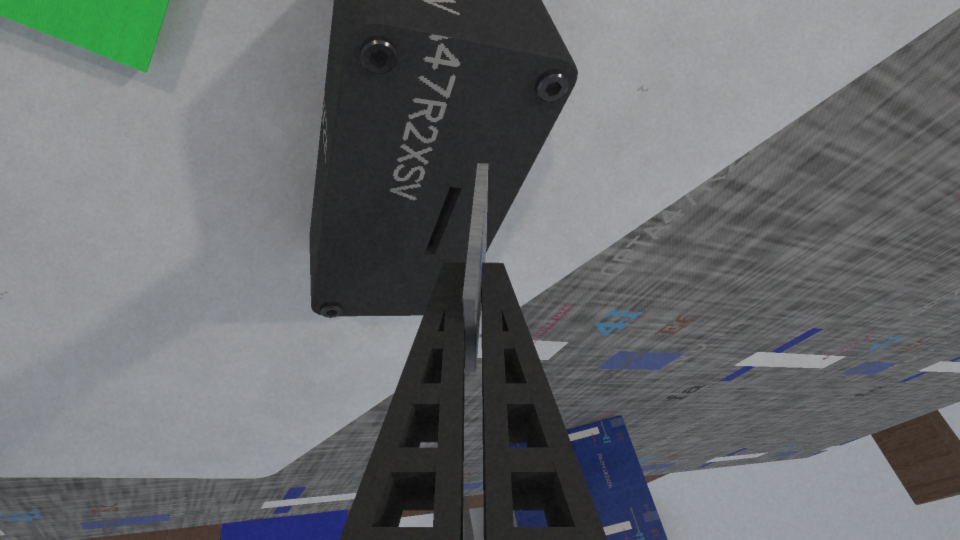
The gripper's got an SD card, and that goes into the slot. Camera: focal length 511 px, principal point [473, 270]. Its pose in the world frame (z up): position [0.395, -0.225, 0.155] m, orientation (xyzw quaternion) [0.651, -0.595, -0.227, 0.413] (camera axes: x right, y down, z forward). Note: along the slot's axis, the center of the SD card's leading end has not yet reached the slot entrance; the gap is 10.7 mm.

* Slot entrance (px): [441, 223]
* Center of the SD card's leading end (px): [482, 208]
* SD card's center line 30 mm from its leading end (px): [470, 329]
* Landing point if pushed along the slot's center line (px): [472, 172]
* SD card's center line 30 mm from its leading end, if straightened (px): [517, 333]
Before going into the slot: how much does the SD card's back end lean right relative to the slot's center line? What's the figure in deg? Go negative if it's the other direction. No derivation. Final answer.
-15.0
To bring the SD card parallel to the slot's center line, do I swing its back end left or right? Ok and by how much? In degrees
Right, 15.0 degrees
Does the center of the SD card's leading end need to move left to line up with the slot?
Yes
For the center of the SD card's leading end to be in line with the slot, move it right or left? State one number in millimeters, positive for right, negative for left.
-9.7
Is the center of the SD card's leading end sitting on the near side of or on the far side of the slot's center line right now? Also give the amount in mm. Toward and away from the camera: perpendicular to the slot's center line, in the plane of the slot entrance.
Near side, 14.7 mm
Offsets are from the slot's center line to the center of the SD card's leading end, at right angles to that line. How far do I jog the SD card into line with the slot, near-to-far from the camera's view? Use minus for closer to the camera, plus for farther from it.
+14.7 mm
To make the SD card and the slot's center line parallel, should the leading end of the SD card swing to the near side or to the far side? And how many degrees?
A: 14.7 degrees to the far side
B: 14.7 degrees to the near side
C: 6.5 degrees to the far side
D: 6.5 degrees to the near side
D
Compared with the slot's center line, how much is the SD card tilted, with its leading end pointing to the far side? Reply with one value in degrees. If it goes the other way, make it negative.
6.5
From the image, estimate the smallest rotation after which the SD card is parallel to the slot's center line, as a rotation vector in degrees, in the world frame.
[16, -1, 0]
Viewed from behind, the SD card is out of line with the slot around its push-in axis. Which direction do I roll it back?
Clockwise
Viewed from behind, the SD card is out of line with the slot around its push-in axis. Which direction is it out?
Counterclockwise
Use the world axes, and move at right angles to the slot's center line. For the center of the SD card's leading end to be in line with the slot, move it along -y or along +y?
+y
